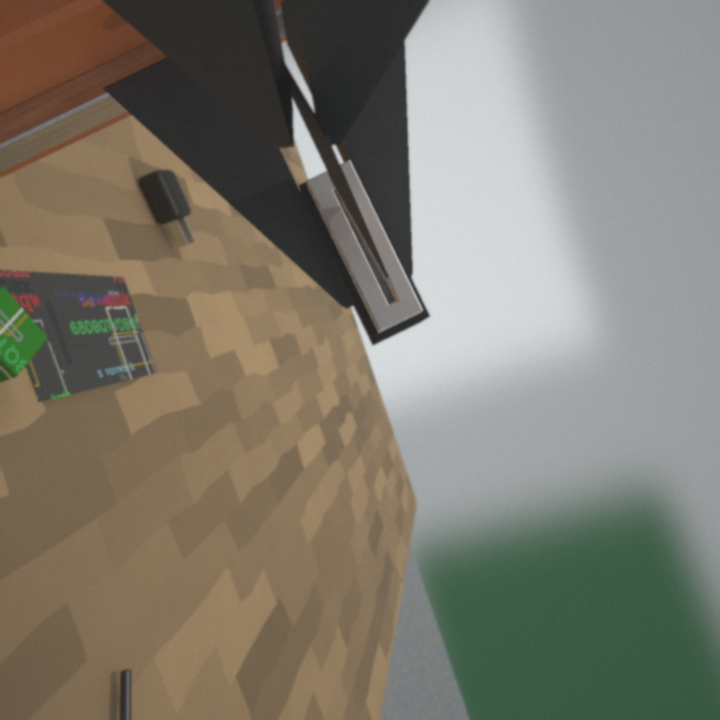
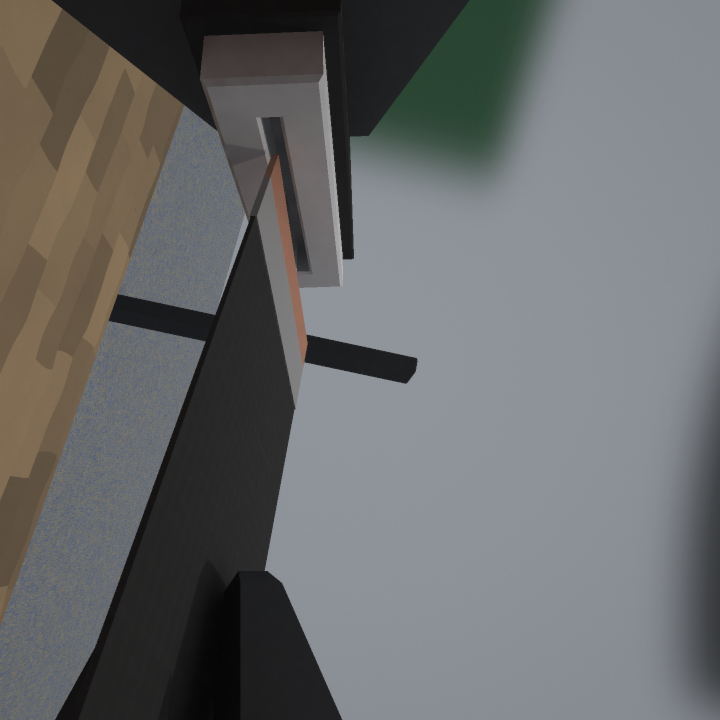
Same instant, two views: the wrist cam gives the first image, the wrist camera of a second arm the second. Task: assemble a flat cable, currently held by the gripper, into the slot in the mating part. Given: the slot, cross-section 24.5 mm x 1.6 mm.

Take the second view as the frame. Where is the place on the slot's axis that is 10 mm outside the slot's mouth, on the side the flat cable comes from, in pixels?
(288, 298)

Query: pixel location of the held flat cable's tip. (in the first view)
(370, 251)

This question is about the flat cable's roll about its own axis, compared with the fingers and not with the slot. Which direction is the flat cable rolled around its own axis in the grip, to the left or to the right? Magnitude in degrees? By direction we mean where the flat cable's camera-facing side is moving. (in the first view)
Right, 23 deg

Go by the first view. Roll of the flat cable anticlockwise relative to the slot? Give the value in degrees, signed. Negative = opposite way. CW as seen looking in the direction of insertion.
2

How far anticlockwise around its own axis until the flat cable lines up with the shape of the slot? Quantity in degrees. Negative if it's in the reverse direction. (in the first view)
-2

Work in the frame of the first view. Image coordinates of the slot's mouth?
(364, 245)

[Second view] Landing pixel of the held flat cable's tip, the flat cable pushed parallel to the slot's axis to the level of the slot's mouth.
(292, 226)

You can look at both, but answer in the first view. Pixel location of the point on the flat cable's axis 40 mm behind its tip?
(295, 89)

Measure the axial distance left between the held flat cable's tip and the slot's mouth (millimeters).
4 mm

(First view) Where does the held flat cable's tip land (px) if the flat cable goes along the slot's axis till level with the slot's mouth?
(370, 256)

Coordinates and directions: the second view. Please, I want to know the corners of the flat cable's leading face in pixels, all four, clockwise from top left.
(272, 158), (279, 158), (307, 340), (302, 340)

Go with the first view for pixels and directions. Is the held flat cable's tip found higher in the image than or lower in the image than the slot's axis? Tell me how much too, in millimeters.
Lower, 2 mm

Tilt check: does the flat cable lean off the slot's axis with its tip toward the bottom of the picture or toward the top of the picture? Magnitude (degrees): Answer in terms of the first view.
Down, 17 deg

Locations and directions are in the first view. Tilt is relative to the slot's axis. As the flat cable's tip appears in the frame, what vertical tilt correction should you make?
Tip tilted up

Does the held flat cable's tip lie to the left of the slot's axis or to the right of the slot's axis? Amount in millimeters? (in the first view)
Right, 1 mm

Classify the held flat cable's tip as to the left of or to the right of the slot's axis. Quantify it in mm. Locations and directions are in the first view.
Right, 1 mm

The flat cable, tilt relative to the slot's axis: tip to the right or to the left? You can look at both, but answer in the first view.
Right

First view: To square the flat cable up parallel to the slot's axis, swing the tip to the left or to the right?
Left

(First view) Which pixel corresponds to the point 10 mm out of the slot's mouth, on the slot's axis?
(365, 233)

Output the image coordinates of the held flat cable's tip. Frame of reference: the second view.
(292, 262)

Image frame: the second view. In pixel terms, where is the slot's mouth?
(290, 211)
